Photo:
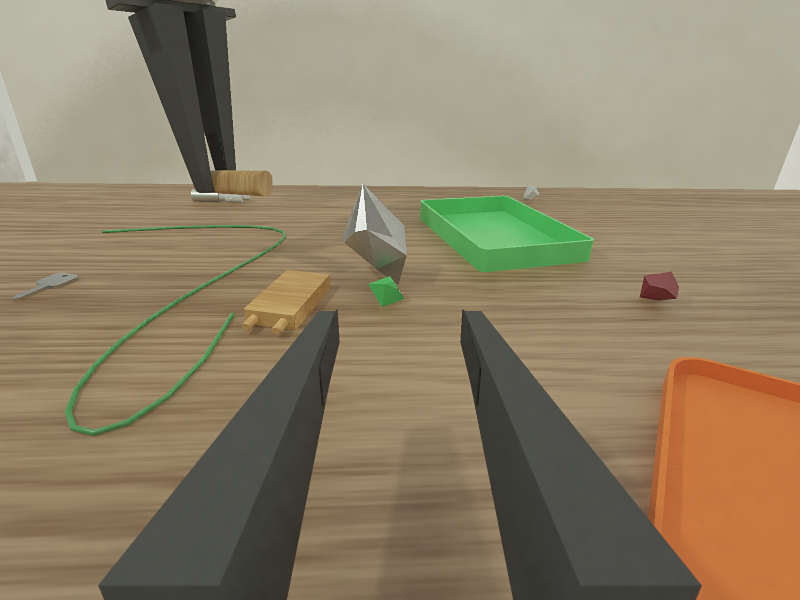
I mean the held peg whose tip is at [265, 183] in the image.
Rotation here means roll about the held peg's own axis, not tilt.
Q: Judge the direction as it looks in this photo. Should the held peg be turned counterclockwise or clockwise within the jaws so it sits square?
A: counterclockwise
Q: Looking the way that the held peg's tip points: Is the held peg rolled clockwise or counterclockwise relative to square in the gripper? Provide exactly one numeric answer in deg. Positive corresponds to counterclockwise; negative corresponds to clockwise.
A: 15
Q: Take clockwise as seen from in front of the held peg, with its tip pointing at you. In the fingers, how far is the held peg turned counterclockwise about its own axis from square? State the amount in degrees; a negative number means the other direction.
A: -15
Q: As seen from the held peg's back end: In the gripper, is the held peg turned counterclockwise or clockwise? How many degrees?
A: counterclockwise, 15°
